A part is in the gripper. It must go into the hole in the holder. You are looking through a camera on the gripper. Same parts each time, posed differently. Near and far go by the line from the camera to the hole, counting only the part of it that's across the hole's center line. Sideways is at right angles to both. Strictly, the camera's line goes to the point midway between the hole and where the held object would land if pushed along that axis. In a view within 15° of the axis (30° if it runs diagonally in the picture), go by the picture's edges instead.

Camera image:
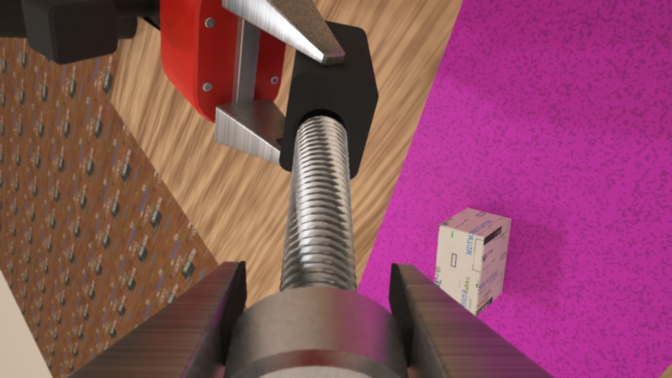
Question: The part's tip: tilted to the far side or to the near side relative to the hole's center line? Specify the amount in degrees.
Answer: 1° to the far side
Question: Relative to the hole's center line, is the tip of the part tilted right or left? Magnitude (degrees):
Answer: 0°

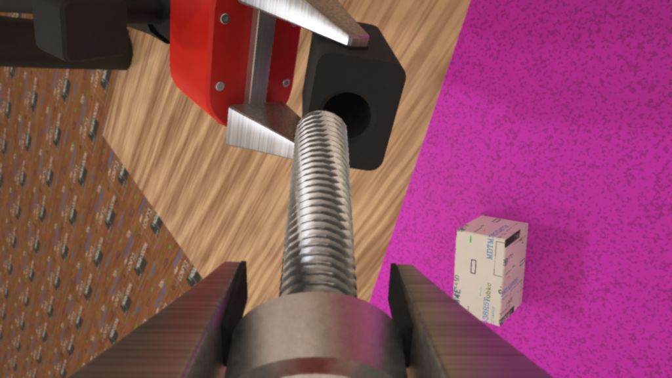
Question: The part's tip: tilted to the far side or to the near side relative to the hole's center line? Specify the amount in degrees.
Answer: 6° to the near side
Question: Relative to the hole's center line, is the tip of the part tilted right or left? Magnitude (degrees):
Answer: 3° right

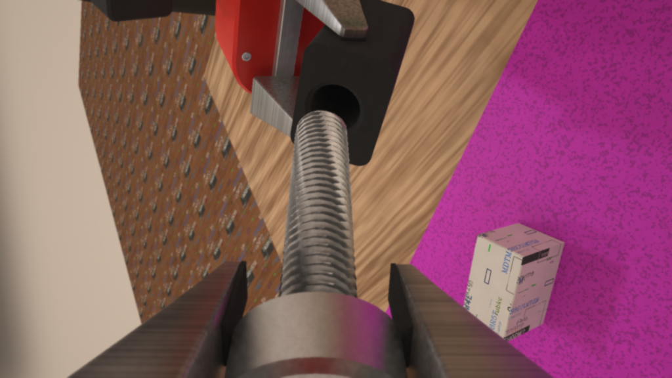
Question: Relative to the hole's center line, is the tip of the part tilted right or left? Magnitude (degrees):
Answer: 13° left

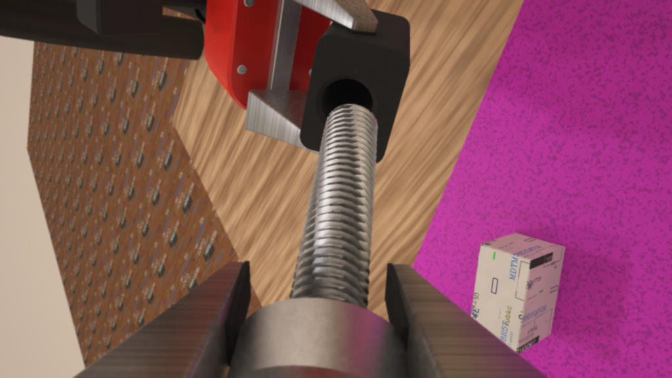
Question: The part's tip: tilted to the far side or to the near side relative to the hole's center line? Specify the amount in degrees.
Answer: 9° to the near side
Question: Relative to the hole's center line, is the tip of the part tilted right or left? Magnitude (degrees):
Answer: 5° left
